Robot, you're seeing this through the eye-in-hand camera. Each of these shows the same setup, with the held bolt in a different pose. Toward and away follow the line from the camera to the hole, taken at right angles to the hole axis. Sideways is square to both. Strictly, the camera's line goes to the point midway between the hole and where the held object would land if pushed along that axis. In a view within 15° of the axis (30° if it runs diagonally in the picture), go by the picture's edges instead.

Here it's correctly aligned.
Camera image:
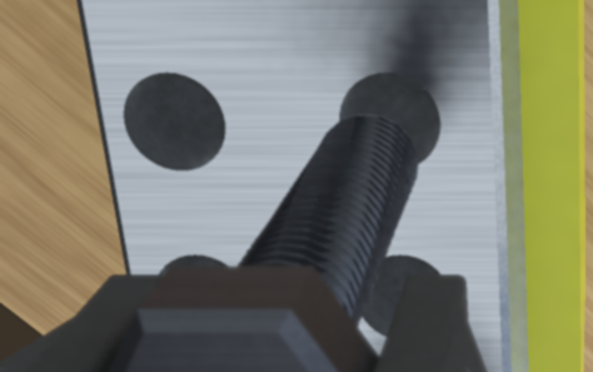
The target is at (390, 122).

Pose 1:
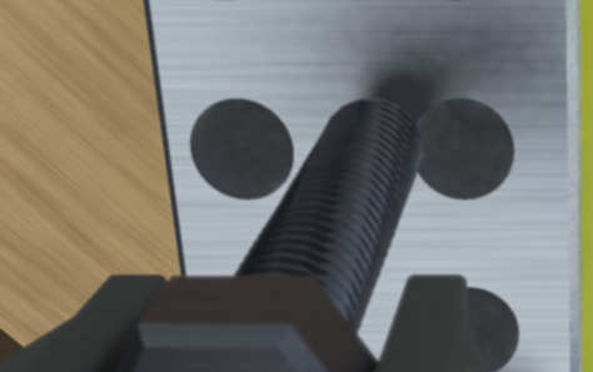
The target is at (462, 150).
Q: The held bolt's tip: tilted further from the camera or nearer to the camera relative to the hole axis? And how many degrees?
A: nearer, 5.6°
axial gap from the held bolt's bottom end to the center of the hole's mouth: 14 mm

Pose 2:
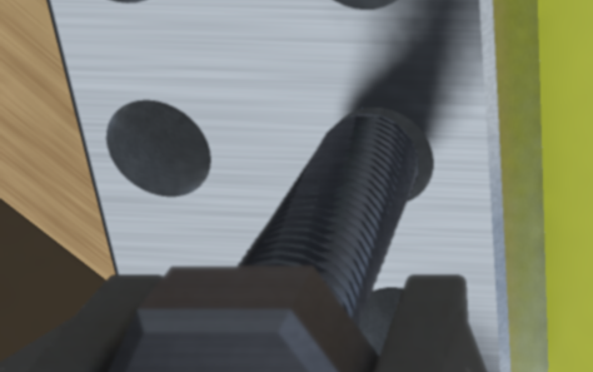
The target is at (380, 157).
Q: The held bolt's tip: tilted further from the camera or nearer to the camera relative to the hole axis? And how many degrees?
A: further, 9.0°
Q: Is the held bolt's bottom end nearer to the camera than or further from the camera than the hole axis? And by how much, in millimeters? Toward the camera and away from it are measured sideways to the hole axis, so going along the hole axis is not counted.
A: nearer, 2 mm
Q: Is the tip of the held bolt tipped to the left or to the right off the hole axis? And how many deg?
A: left, 0.3°
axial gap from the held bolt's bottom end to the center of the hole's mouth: 6 mm

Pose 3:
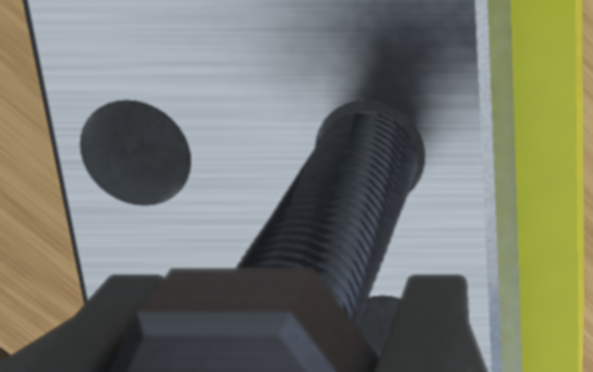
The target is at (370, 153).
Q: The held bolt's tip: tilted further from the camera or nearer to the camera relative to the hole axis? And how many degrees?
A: nearer, 0.2°
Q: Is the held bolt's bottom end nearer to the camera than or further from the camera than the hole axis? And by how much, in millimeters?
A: 0 mm
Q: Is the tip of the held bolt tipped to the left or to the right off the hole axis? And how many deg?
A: left, 0.2°
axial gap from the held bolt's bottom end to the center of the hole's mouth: 1 mm

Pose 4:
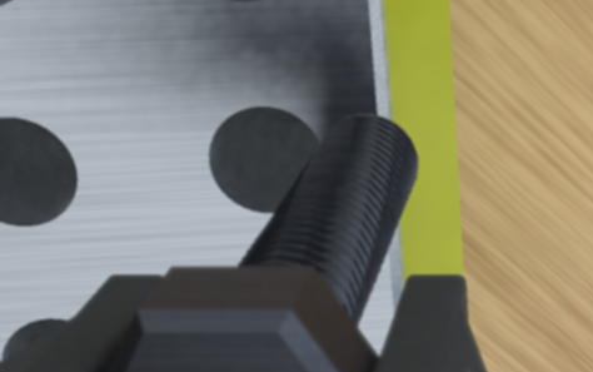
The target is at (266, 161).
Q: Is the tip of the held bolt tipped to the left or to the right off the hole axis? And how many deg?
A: right, 8.8°
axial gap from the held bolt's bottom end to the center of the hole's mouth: 1 mm

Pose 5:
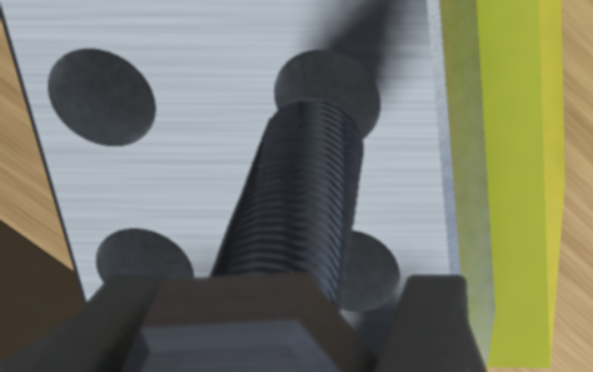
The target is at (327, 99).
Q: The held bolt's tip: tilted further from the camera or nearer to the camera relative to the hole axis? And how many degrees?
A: further, 9.2°
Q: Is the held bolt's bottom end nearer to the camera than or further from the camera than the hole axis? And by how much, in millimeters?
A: further, 1 mm
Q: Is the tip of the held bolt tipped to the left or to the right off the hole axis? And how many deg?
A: left, 3.2°
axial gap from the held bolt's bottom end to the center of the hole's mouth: 13 mm

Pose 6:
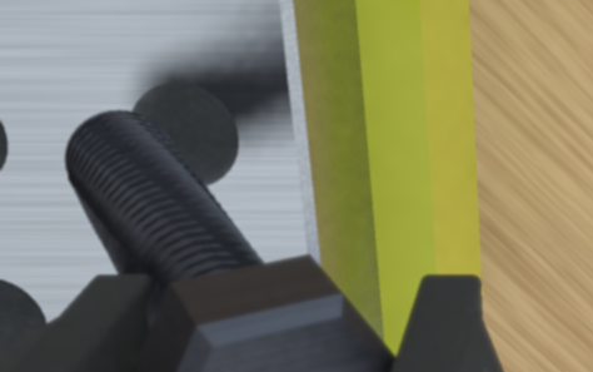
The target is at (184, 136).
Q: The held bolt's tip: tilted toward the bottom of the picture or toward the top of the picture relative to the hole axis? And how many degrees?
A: up, 2.9°
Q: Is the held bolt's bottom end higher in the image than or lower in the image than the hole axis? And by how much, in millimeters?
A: 0 mm
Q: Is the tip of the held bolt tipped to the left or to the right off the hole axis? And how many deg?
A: left, 29.8°
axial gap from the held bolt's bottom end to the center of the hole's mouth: 13 mm

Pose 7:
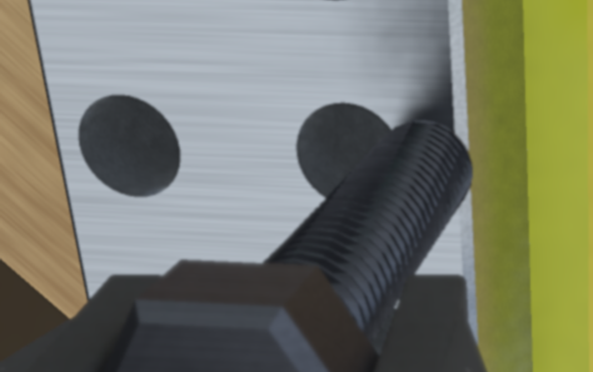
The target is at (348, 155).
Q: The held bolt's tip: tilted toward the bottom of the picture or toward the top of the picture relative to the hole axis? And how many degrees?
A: down, 1.0°
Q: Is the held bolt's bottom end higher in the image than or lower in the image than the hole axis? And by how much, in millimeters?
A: 0 mm
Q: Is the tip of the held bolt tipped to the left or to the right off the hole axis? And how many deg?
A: left, 0.7°
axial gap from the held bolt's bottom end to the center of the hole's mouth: 3 mm
